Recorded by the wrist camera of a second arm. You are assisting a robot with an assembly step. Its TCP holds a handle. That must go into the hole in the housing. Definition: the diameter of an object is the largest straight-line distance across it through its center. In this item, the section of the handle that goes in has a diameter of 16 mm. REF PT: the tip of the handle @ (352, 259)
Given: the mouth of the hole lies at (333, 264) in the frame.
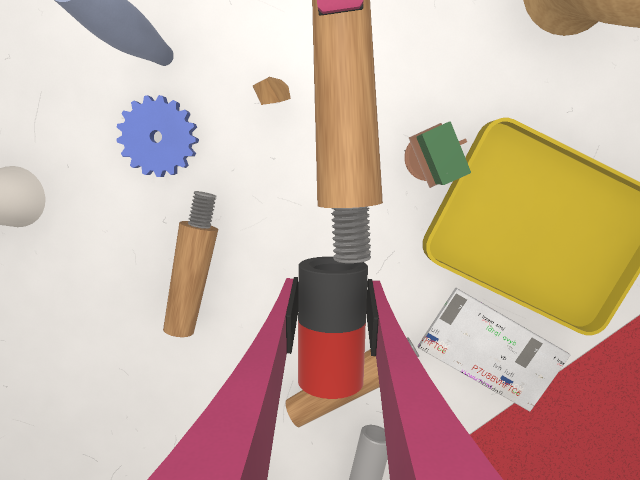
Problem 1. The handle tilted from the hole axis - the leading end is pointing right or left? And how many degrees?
Right, 4°
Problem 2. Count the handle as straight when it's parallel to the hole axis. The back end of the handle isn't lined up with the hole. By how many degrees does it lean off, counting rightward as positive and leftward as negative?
-4°
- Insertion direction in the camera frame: [-0.02, 0.98, 0.20]
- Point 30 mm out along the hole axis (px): (334, 190)
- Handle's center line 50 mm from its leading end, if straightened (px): (356, 134)
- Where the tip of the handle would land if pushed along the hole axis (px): (352, 263)
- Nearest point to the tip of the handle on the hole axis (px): (333, 259)
